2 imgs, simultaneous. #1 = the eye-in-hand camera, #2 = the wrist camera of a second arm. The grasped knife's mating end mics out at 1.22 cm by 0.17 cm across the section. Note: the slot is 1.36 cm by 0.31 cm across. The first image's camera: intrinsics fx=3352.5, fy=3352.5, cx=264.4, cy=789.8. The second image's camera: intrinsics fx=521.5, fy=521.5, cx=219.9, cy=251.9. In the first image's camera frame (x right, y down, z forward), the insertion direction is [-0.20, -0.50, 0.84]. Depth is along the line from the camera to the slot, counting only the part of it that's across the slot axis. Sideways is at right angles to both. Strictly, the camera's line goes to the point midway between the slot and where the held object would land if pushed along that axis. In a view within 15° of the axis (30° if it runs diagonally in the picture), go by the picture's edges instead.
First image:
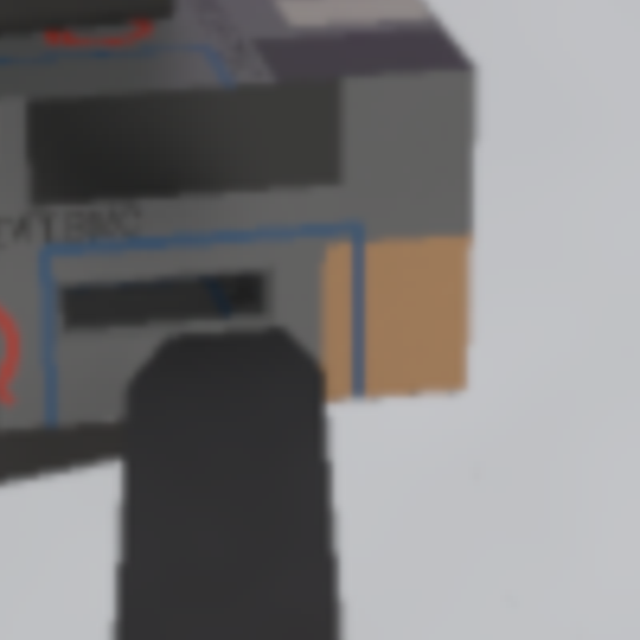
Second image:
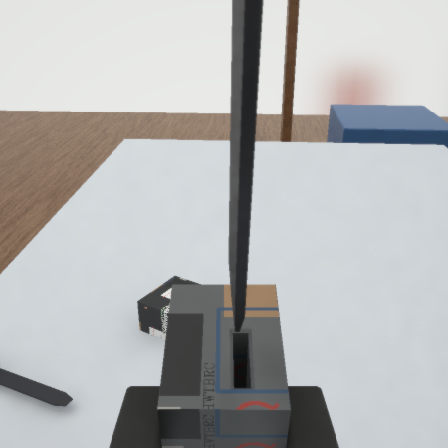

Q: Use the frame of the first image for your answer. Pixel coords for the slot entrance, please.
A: (165, 305)

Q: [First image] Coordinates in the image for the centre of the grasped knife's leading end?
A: (226, 337)

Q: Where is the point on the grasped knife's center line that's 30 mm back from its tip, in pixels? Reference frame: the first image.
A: (227, 550)

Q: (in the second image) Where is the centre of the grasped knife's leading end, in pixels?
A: (235, 314)

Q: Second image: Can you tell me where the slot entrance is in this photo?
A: (241, 357)

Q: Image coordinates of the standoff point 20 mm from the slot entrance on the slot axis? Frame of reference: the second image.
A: (243, 275)

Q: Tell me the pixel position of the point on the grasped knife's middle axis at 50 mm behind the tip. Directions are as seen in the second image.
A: (244, 50)

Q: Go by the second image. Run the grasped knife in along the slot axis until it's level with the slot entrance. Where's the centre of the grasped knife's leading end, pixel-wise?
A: (234, 347)

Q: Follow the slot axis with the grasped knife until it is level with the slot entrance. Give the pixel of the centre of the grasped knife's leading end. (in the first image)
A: (200, 285)

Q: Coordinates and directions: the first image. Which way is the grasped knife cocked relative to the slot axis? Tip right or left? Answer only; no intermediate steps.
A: Right

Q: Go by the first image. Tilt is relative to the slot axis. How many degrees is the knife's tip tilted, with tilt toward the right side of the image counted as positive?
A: 10°

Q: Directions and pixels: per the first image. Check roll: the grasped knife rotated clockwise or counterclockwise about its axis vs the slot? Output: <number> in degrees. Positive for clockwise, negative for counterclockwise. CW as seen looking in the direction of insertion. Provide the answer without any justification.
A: -4

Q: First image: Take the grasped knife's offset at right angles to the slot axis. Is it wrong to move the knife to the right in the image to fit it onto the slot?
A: Yes

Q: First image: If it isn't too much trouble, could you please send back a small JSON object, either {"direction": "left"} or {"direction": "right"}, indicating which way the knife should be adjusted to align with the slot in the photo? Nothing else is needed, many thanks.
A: {"direction": "left"}
